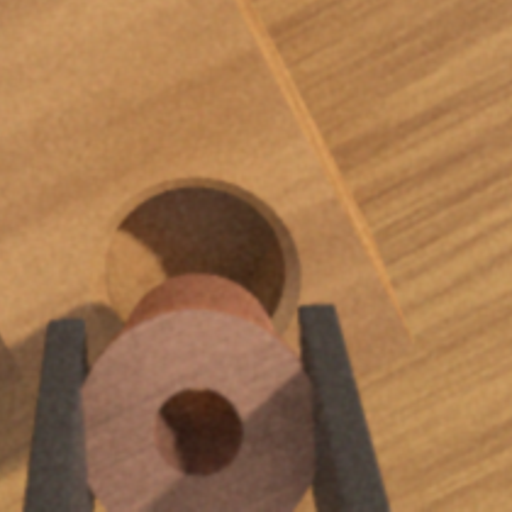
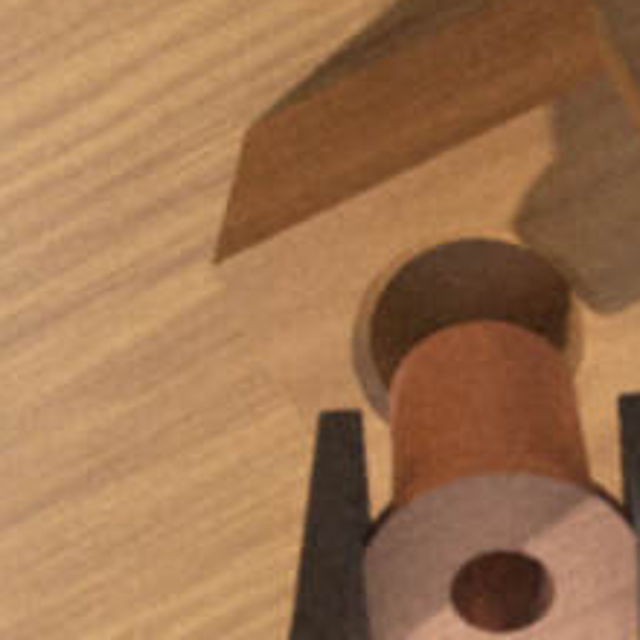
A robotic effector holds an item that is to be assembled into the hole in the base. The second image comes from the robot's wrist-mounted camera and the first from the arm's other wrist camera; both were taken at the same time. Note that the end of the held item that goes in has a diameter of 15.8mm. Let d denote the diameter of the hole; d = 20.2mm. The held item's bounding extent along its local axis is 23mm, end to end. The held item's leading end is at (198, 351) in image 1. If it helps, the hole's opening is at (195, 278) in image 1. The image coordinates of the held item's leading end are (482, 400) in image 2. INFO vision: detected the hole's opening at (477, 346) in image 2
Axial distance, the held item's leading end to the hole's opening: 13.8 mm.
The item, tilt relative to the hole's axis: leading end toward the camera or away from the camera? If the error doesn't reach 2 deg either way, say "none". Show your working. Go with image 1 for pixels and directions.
If it were straight, the item would be seen about 25° from end-on
It's seen about 17° from end-on
Its rear end leans 25 - 17 = 8° toward the camera, so its leading end points away from the camera
Answer: Away

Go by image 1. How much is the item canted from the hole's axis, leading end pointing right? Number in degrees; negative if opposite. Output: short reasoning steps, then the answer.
Leading end at (198, 351)
20 mm back along its center line: (198, 420)
If it were straight, that would be at (204, 449)
The difference has a component of 4.5 px left
At about 11.32 px/mm, that's 4.5 / 11.32 = 0.4 mm
Its rear end leans asin(0.4 / 20) = 1° that way, so its leading end points right
Answer: 1

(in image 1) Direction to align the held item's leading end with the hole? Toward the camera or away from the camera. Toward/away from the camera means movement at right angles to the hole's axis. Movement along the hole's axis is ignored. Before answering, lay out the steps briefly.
Image 1: leading end at (198, 351), hole at (195, 278)
Image 2: leading end at (482, 400), hole at (477, 346)
Let g be the gap along the axis, d the offset away from image 1's camera, and s the offset to the right in image 1
s ≈ -0.1 mm
In image 1 it looks 7.1 mm out along the axis: 0.38 g + 0.93 d = 7.1
In image 2 it looks 4.5 mm out along the axis: 0.46 g - 0.89 d - 0.01 s = 4.5
Solving: g = 13.7 mm, d = 2.0 mm
Answer: Toward

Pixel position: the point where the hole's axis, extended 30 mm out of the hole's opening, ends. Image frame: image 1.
(202, 407)

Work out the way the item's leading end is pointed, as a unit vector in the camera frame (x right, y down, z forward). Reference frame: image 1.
[0.06, -0.03, 1.00]

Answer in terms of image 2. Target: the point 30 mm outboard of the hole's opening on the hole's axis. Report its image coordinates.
(491, 530)

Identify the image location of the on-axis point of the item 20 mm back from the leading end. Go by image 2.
(499, 565)

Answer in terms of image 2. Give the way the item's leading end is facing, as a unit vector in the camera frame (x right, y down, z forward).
[-0.02, -0.38, 0.93]

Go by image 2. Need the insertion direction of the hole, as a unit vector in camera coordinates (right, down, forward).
[0.01, -0.25, 0.97]

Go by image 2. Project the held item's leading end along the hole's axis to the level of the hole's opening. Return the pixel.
(477, 325)

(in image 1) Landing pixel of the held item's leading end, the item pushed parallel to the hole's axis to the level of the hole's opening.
(195, 296)

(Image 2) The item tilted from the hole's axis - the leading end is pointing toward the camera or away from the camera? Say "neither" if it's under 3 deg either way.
Toward

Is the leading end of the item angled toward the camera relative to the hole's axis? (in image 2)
Yes

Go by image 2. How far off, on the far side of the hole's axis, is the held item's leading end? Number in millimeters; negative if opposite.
-2.0
